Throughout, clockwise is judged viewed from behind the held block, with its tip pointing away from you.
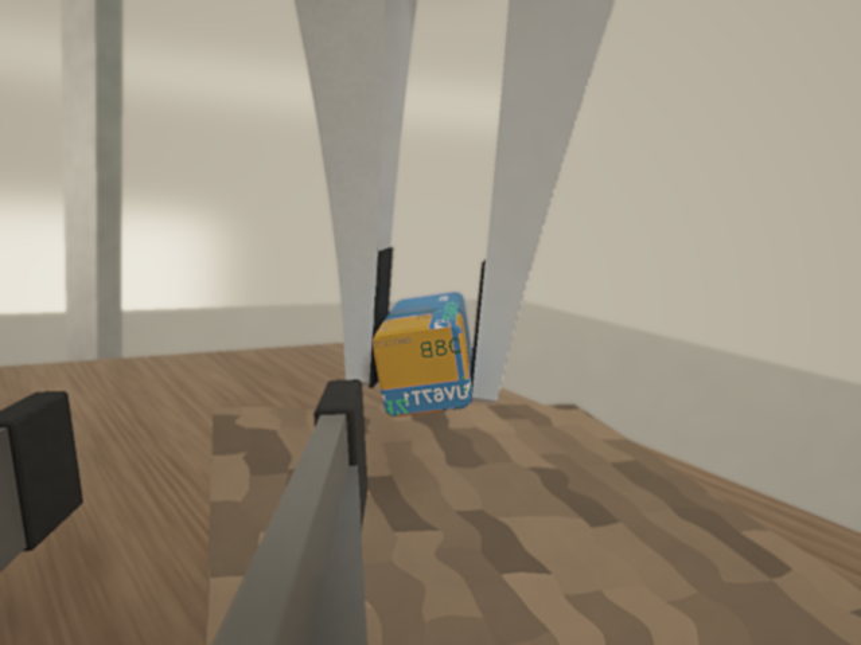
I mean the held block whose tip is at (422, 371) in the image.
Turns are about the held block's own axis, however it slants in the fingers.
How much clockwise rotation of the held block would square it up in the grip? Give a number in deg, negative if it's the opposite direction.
-14
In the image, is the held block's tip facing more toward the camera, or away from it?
Toward
